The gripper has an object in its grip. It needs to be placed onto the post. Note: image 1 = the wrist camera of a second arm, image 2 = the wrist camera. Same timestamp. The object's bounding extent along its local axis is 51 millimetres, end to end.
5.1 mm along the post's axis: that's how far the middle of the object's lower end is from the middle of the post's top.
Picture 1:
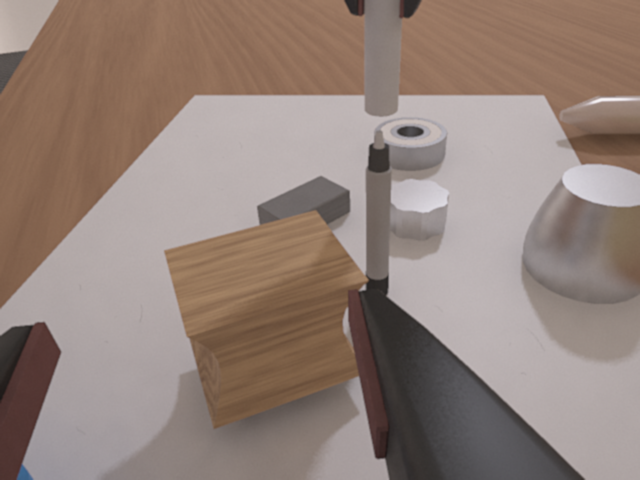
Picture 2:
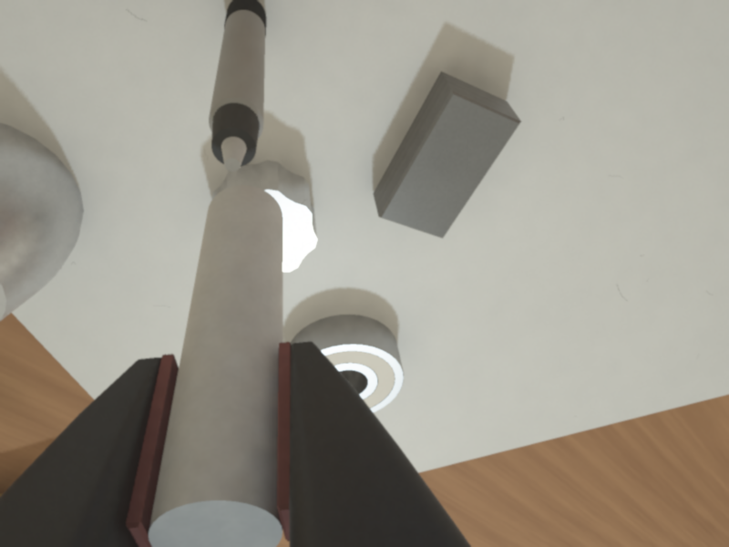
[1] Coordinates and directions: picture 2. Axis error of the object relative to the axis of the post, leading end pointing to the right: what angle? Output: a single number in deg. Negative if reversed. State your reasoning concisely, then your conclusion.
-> Leading end at [245, 216]
50 mm back along its center line: [218, 521]
If it were straight, that would be at [228, 526]
The difference has a component of 11.2 px to the left
At about 11.22 px/mm, that's 11.2 / 11.22 = 1.0 mm
Its rear end leans asin(1.0 / 50) = 1° that way, so its leading end points to the right
Answer: 1
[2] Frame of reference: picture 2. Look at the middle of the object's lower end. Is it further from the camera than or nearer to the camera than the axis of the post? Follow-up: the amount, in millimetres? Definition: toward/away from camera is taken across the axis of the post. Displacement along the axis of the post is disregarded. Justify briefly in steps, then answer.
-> Picture 2: leading end at [245, 216], post at [232, 165]
Picture 1: leading end at [381, 110], post at [379, 131]
Let g be the gap along the axis, d the offset away from picture 2's camera, and s the offset to the right in picture 2
s ≈ 2.6 mm
In picture 2 it looks 7.6 mm out along the axis: 0.5 g + 0.87 d - 0.02 s = 7.6
In picture 1 it looks 7.3 mm out along the axis: 0.91 g + 0.36 d + 0.2 s = 7.3
Solving: g = 5.1 mm, d = 5.8 mm
Answer: 5.8 mm further
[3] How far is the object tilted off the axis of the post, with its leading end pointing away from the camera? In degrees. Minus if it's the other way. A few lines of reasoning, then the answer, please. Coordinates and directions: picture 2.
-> If it were straight, the object would be seen about 35° from end-on
It's seen about 34° from end-on
Its rear end leans 35 - 34 = 1° nearer to the camera, so its leading end points further from the camera
Answer: 1
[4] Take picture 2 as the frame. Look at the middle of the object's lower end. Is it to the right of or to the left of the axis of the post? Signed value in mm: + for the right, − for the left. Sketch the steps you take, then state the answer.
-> Leading end at [245, 216], post at [232, 165]
Gap along the axis ≈ 5.1 mm
Pushed straight on, it lands at [246, 198]
Its miss has a component of 16.9 px to the right
Scale that way ≈ 6.46 px/mm
Offset = 16.9 / 6.46 = 2.6 mm
Answer: 2.6
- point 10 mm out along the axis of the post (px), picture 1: [379, 103]
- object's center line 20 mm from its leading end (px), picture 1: [382, 51]
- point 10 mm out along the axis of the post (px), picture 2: [228, 200]
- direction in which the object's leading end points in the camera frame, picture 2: [-0.10, -0.63, 0.77]
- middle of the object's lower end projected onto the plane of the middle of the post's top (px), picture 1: [380, 123]
